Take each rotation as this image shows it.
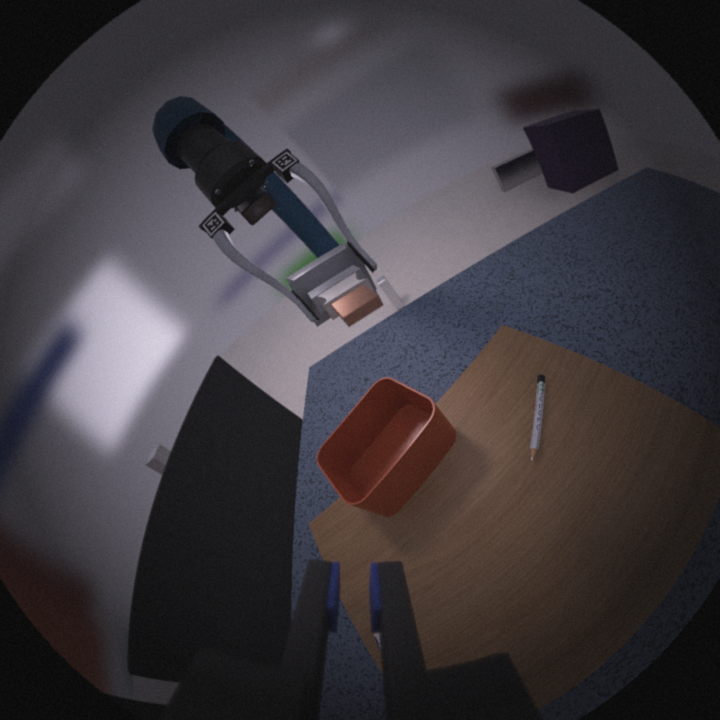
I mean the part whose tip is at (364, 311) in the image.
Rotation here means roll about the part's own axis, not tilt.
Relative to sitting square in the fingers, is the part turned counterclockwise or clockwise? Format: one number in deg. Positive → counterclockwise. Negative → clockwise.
-10

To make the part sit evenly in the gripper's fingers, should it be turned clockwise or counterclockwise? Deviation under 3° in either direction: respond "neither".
Counterclockwise
